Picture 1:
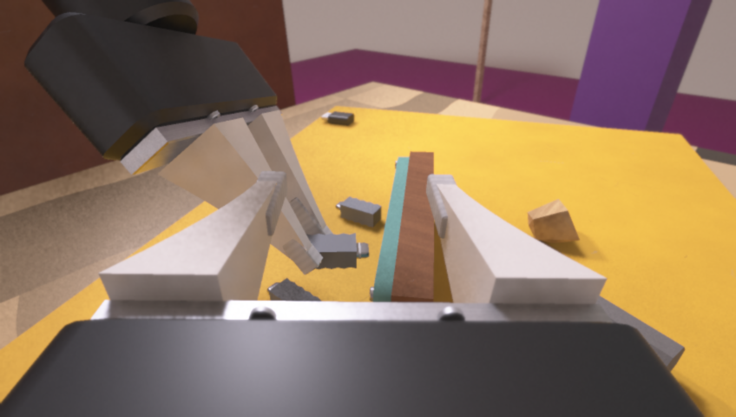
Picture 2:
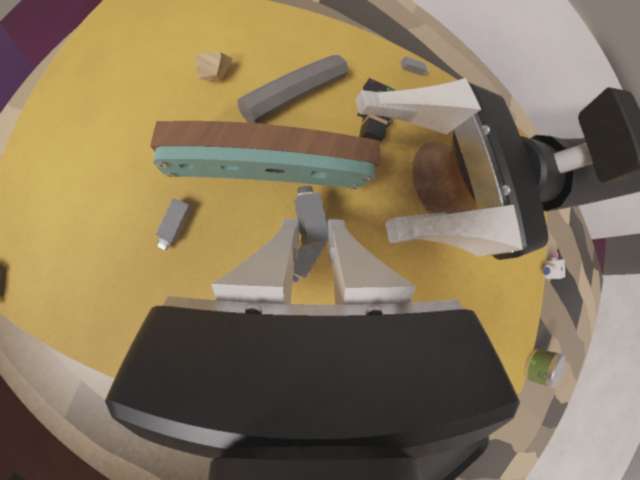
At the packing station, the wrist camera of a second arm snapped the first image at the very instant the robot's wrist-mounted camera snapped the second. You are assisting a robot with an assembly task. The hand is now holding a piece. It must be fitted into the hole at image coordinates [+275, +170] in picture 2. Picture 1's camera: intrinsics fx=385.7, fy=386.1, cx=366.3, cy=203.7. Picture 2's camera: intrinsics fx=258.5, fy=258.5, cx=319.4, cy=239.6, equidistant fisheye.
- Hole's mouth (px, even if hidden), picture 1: (388, 228)
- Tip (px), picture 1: (368, 250)
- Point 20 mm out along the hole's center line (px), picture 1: (347, 225)
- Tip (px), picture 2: (304, 186)
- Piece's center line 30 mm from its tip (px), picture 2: (315, 242)
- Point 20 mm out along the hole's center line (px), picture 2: (273, 208)
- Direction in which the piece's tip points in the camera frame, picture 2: [-0.20, -0.98, 0.09]
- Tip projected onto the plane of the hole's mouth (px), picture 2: (304, 174)
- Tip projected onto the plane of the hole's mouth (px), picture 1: (384, 251)
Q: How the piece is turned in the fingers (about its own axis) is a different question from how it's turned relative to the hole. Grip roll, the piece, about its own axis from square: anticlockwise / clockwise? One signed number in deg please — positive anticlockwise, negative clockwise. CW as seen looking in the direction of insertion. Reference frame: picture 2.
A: -19
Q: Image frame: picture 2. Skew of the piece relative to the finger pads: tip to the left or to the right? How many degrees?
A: Left, 12°
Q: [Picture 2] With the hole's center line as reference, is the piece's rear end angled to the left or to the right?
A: Right
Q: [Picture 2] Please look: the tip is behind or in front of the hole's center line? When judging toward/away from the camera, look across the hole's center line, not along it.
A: Behind
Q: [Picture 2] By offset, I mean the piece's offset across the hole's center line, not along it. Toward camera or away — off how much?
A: 4 mm away from the camera.
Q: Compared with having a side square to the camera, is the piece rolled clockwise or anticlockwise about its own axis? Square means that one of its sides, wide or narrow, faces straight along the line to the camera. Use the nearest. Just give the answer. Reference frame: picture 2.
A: Clockwise
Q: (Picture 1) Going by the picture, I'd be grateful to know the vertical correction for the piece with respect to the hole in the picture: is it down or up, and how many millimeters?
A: Up, 11 mm
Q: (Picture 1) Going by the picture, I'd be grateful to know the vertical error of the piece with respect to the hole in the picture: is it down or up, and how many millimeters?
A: Down, 11 mm
